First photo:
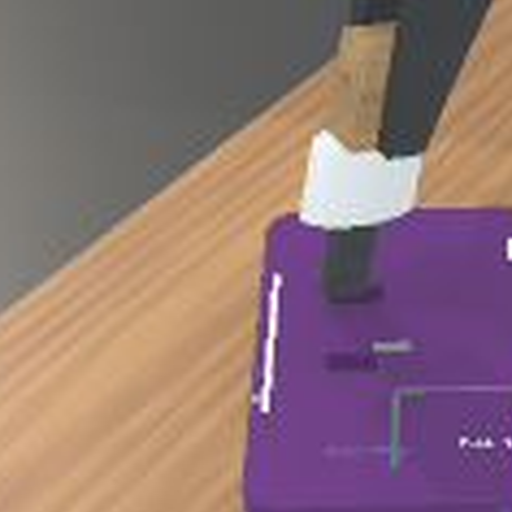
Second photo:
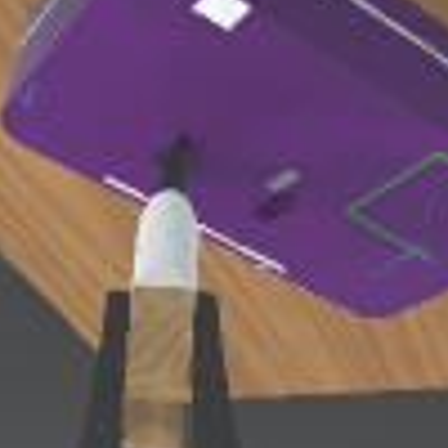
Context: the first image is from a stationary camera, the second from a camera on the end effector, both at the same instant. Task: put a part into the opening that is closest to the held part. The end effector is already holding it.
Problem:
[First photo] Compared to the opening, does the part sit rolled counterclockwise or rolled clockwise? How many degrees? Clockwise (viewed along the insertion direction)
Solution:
counterclockwise, 32.8°

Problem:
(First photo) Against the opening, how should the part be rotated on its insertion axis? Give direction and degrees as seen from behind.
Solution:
Clockwise 32.8°

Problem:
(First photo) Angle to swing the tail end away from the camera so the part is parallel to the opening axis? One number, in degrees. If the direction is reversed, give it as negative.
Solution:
-0.8

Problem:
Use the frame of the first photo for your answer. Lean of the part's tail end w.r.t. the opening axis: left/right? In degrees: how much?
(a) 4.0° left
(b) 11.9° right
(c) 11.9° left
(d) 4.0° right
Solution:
b

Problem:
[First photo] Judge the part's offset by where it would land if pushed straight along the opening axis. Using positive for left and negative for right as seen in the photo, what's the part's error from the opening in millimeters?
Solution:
+2.5 mm

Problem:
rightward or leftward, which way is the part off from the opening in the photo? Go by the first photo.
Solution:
leftward

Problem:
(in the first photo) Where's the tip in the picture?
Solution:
(341, 289)

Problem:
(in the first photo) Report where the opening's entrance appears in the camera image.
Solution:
(356, 293)

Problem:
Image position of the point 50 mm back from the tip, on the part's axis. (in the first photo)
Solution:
(386, 49)

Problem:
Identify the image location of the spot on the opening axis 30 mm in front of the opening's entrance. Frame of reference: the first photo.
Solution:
(347, 152)

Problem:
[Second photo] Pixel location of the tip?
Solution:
(173, 169)

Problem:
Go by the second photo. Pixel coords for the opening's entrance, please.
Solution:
(179, 155)

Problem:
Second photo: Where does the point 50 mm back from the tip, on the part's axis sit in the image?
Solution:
(154, 411)

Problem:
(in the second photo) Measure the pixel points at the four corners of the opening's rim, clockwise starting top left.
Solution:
(151, 161), (183, 133), (209, 148), (176, 175)

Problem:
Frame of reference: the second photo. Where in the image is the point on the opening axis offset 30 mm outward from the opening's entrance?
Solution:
(151, 309)

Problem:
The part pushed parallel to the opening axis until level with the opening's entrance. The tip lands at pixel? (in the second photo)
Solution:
(174, 163)

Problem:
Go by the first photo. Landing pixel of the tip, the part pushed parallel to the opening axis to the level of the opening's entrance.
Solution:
(342, 295)

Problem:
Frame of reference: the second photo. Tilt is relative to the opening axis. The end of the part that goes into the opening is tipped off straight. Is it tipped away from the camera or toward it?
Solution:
away

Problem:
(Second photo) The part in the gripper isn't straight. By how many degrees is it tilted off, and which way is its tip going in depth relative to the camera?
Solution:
11.2°, tip away from the camera
